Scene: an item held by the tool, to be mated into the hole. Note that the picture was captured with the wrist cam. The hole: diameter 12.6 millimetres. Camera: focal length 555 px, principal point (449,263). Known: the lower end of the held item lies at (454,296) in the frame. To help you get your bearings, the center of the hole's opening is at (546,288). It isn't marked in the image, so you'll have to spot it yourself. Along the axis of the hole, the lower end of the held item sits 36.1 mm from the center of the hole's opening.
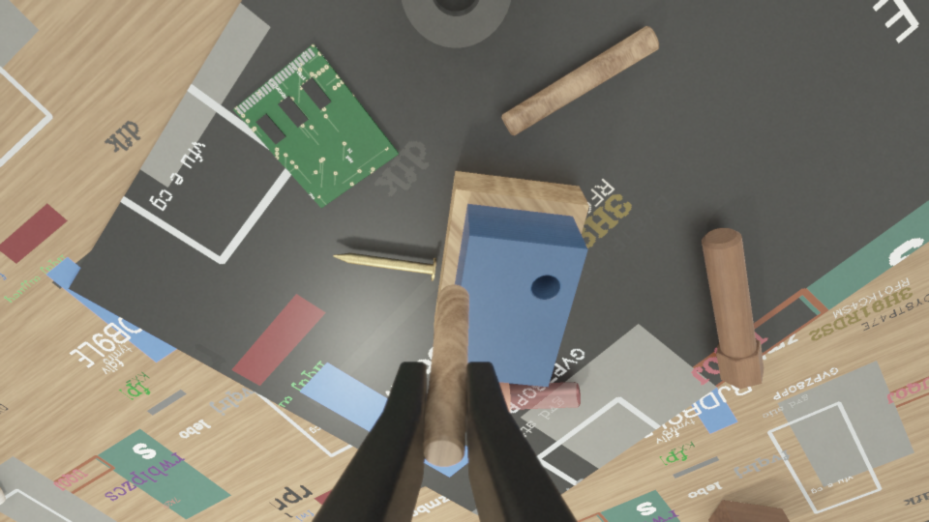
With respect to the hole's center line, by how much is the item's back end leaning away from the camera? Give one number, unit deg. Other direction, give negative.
-1.3

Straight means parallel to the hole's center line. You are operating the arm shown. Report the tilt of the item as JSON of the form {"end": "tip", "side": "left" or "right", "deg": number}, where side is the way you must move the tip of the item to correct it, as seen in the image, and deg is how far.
{"end": "tip", "side": "left", "deg": 2.5}

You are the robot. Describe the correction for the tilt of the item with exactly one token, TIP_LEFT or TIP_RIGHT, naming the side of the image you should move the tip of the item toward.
TIP_LEFT

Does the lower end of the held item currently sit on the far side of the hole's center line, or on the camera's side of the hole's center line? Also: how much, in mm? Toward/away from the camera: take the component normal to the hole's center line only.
camera's side, 26.4 mm

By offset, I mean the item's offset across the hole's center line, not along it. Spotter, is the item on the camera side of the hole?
Yes
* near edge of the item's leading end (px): (451,285)
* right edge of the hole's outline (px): (560,285)
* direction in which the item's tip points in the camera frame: [0.05, -0.49, 0.87]
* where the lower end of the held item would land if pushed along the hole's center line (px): (453,248)
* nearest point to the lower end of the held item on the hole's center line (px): (560,340)
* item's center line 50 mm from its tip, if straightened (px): (455,395)
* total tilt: 2.8°
